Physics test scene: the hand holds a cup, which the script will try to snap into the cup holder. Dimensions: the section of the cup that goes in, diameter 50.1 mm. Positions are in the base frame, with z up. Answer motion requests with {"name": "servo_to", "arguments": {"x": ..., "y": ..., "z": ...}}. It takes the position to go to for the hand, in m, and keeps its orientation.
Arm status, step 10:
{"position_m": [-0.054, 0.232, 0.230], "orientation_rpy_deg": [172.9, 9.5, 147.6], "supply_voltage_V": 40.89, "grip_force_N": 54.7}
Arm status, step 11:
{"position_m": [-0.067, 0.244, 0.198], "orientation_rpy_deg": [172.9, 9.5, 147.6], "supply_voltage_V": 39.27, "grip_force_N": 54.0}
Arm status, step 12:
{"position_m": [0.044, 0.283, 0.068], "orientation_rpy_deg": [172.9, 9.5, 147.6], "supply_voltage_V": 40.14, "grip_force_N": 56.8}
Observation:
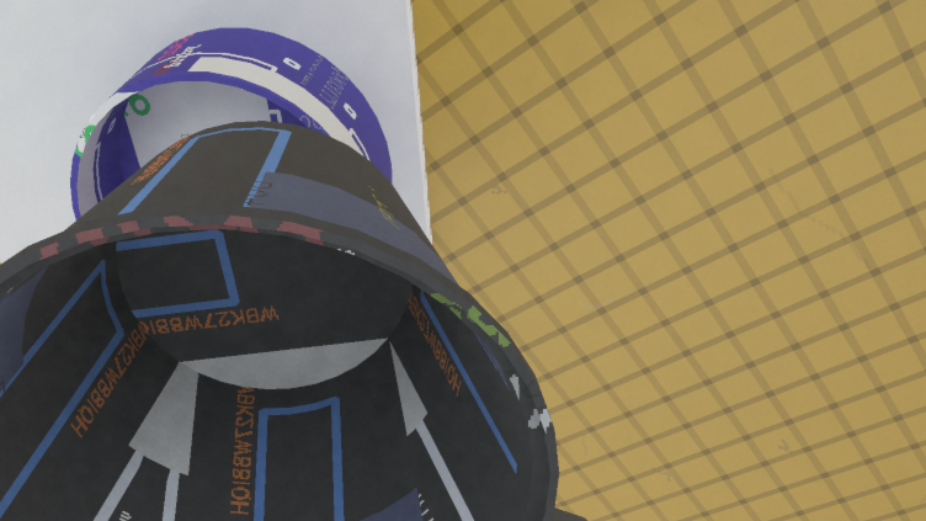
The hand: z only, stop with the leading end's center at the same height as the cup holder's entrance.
{"name": "servo_to", "arguments": {"x": 0.044, "y": 0.283, "z": 0.041}}
